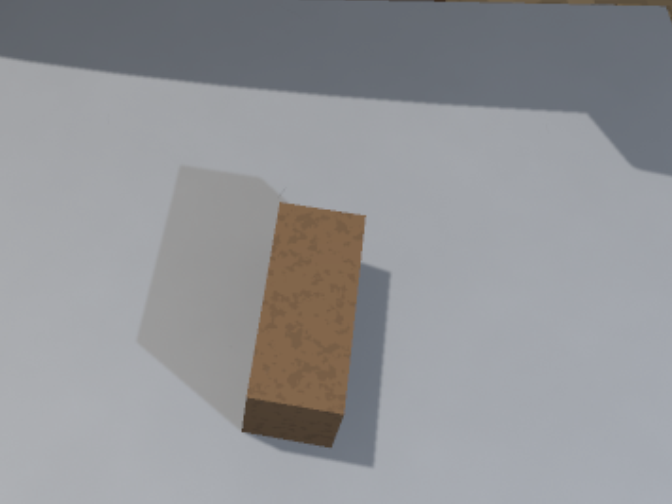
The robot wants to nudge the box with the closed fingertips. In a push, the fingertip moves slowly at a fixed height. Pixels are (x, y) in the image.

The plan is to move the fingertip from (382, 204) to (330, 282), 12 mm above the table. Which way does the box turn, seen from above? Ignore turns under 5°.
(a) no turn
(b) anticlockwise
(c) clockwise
a
